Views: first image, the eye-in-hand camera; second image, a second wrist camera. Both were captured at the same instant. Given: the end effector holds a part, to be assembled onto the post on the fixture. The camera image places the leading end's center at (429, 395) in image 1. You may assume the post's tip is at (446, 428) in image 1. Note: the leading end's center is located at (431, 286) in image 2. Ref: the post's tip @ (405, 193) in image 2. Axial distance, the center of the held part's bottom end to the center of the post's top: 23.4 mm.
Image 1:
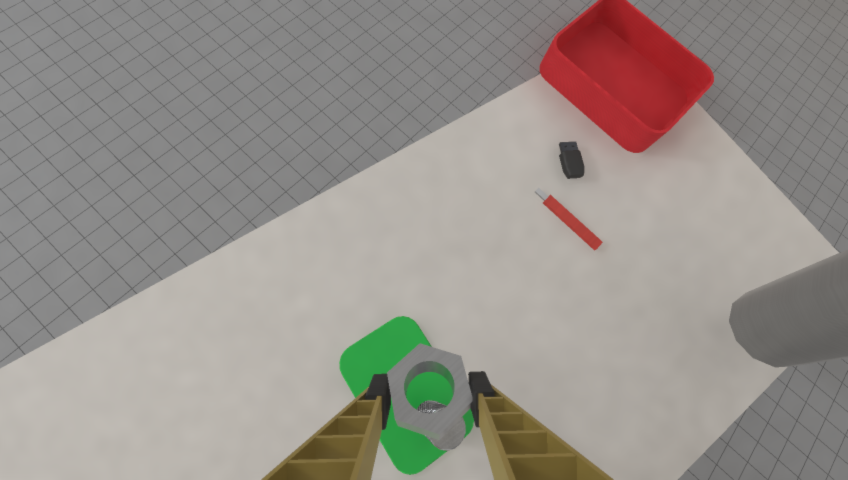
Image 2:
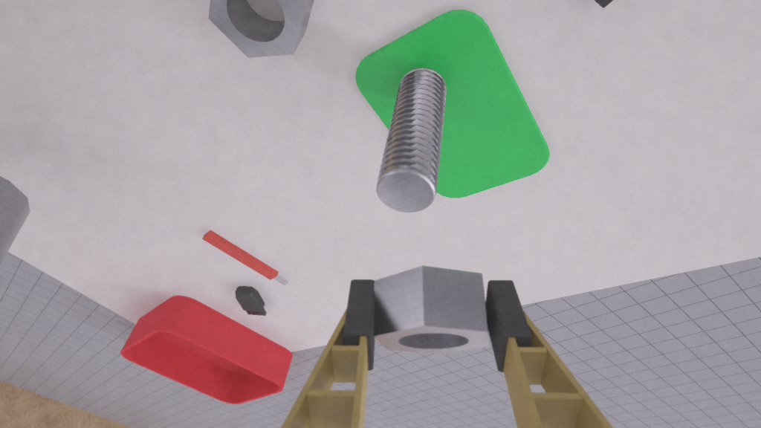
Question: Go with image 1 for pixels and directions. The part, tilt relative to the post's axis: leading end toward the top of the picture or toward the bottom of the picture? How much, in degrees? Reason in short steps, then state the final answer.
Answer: Leading end at (429, 395)
10 mm back along its center line: (429, 390)
If it were straight, that would be at (432, 396)
The difference has a component of 6.3 px toward the top of the picture
At about 2.52 px/mm, that's 6.3 / 2.52 = 2.5 mm
Its back end leans asin(2.5 / 10) = 14° that way, so its leading end points toward the bottom of the picture
=> Down, 14 degrees
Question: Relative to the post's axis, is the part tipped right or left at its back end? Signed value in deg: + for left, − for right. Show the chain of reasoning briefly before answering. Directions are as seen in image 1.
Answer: Leading end at (429, 395)
10 mm back along its center line: (429, 390)
If it were straight, that would be at (432, 396)
The difference has a component of 3.0 px left
At about 2.34 px/mm, that's 3.0 / 2.34 = 1.3 mm
Its back end leans asin(1.3 / 10) = 7° that way, so its leading end points right
=> 7
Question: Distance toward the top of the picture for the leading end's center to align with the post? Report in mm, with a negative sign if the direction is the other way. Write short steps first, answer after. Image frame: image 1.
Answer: Leading end at (429, 395), post at (446, 428)
Gap along the axis ≈ 23.4 mm
Pushed straight on, it lands at (423, 393)
Its miss has a component of 35.5 px toward the top of the picture
Scale that way ≈ 2.19 px/mm
Offset = 35.5 / 2.19 = 16.2 mm
=> -16.2
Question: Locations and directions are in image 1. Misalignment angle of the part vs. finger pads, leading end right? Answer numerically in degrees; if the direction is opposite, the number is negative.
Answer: 0
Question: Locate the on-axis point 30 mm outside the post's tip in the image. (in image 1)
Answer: (458, 437)
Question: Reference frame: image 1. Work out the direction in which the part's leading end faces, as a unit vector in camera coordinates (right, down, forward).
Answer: [0.02, 0.54, 0.84]
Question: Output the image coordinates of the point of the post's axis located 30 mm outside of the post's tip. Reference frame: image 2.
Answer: (393, 268)
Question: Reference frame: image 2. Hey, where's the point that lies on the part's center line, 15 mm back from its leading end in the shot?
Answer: (433, 334)
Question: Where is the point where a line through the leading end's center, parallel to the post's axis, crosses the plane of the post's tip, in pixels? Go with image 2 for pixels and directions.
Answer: (436, 230)
